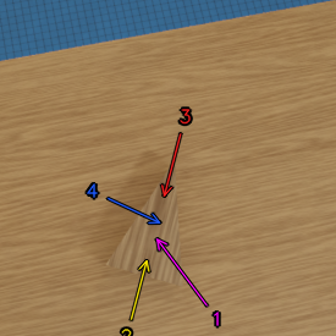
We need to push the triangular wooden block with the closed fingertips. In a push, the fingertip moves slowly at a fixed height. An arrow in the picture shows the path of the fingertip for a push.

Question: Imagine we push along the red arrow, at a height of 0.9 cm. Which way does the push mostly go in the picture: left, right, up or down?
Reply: down

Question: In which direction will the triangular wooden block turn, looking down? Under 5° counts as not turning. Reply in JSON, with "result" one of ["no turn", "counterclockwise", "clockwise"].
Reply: {"result": "no turn"}
